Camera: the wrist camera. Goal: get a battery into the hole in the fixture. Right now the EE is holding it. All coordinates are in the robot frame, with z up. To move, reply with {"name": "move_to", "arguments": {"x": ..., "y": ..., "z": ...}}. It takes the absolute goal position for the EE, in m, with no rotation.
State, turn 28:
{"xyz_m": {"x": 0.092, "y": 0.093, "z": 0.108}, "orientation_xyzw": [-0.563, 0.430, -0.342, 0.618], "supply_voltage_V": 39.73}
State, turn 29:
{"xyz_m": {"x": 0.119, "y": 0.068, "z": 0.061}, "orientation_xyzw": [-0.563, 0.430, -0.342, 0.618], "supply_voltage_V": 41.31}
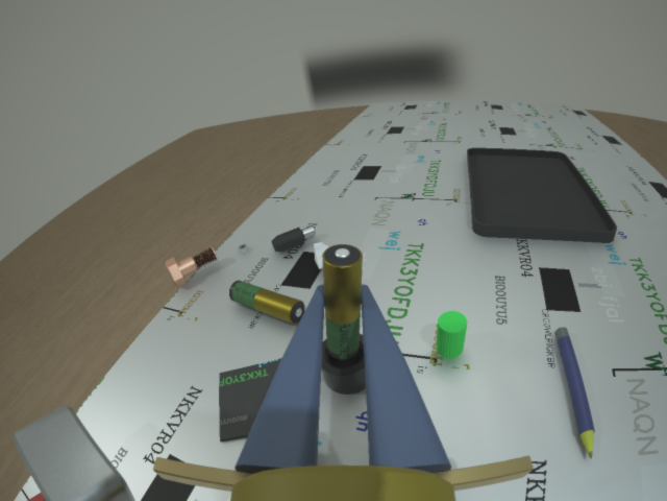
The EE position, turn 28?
{"x": 0.092, "y": 0.093, "z": 0.108}

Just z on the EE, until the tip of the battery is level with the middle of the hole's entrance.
{"name": "move_to", "arguments": {"x": 0.119, "y": 0.068, "z": 0.058}}
